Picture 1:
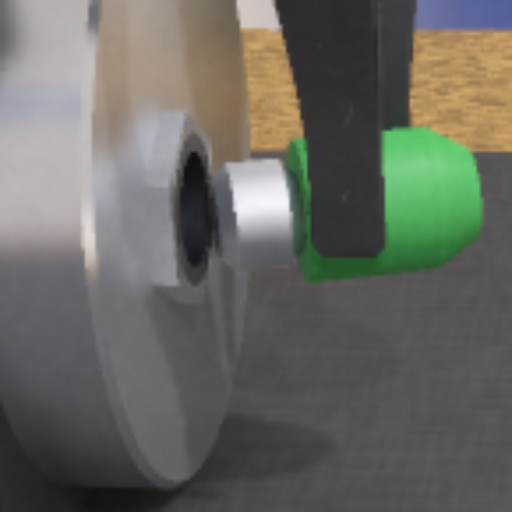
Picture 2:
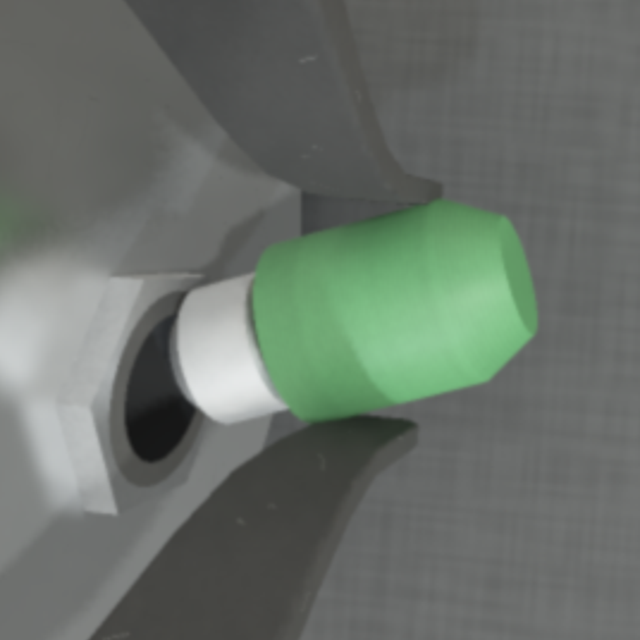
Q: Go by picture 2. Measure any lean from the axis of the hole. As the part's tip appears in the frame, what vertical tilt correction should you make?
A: Tip tilted up

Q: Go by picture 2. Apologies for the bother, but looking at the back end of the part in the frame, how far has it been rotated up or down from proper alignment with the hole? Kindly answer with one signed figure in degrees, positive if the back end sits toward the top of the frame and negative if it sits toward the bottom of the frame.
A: +20°

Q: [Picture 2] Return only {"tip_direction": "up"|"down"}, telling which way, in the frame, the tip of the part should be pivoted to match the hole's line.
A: {"tip_direction": "up"}

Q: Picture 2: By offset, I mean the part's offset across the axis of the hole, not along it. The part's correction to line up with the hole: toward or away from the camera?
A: Toward

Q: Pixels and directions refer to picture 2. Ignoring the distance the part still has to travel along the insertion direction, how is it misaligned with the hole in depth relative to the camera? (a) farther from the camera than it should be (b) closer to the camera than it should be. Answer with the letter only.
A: a

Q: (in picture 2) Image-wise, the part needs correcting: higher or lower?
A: Lower

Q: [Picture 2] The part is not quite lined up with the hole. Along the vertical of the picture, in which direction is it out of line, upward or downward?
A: Upward

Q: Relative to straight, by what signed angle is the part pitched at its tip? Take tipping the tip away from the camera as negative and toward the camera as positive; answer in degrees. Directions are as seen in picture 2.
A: -5°

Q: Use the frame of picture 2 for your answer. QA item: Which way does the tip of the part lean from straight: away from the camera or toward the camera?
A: The tip leans 5° away from the camera.
